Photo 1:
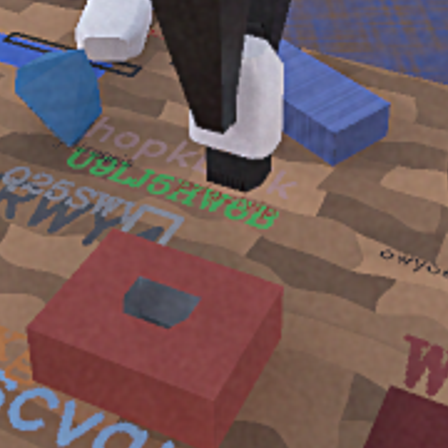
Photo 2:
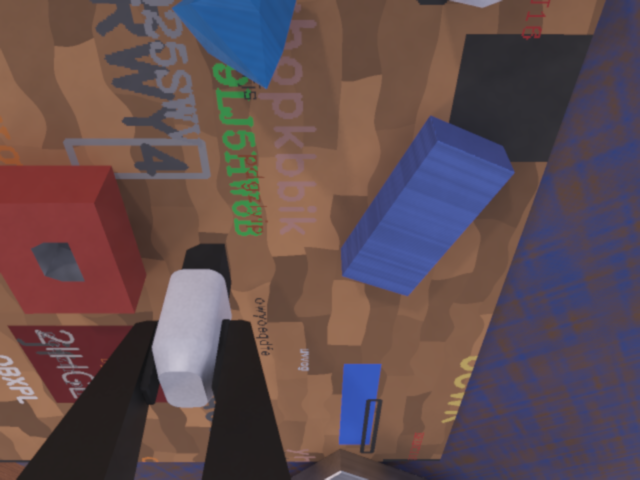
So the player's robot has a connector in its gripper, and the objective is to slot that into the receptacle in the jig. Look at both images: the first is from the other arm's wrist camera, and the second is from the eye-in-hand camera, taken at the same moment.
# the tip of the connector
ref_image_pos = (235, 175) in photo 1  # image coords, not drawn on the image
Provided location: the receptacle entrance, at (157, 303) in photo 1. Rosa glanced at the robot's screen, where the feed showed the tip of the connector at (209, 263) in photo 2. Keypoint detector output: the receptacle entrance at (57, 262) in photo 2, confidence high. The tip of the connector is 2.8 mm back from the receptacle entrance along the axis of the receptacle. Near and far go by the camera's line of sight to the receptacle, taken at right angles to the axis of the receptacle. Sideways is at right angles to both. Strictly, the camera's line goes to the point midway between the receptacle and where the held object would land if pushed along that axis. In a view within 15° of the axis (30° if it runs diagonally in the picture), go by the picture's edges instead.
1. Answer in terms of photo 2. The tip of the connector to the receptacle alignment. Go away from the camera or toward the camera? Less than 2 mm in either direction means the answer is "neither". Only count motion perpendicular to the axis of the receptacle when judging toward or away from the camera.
Away

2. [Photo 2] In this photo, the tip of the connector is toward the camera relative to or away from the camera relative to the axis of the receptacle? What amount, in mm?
Toward, 21.2 mm

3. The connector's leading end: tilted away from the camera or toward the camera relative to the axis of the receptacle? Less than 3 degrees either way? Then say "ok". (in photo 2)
ok

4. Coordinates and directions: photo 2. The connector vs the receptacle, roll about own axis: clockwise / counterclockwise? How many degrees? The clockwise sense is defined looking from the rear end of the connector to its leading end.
Counterclockwise, 1 degree

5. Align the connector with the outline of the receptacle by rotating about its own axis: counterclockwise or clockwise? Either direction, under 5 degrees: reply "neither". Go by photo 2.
neither
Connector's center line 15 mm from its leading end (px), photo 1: (235, 127)
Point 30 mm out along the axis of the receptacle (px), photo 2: (14, 351)
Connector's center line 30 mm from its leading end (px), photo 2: (190, 354)
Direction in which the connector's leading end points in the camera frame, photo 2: [-0.01, -0.69, 0.72]
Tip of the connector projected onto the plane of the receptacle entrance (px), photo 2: (210, 255)
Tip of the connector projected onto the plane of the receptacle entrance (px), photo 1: (235, 184)
